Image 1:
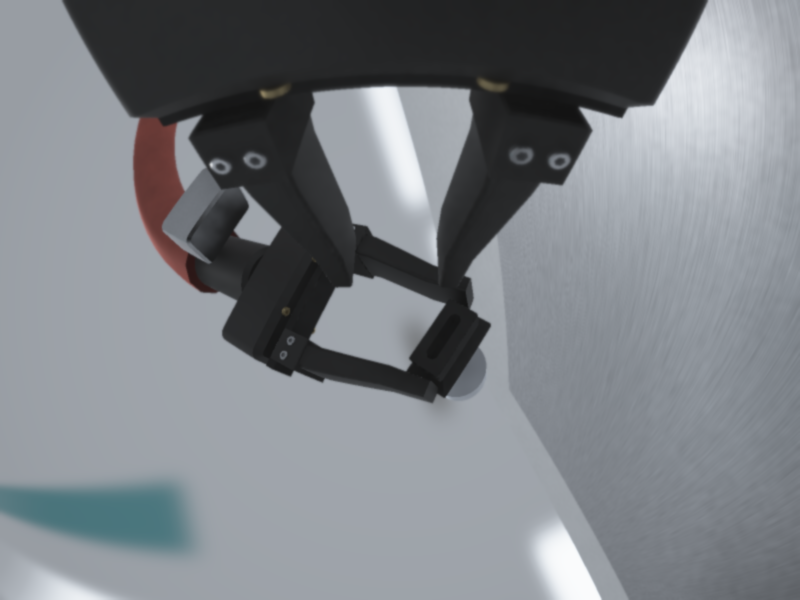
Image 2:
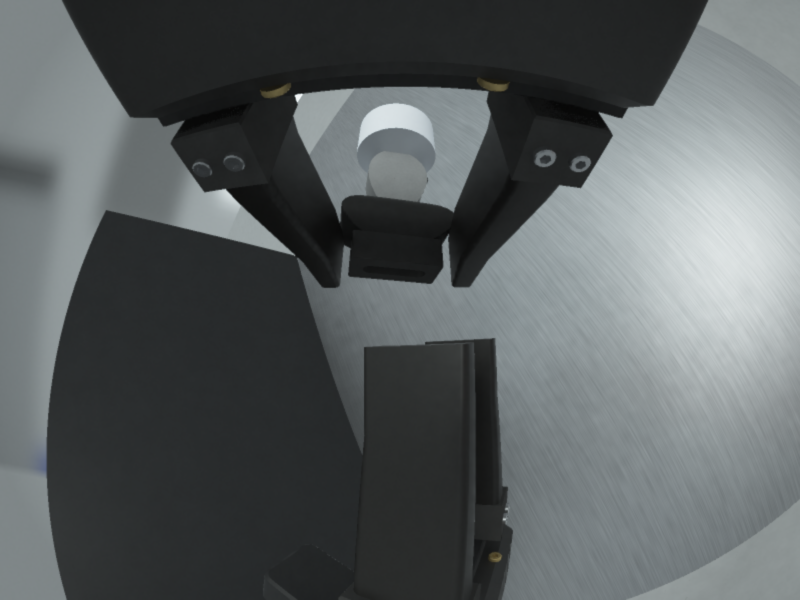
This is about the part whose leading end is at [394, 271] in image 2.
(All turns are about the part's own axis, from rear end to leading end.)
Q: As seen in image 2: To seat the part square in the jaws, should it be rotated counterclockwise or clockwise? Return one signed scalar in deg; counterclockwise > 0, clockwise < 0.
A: 12
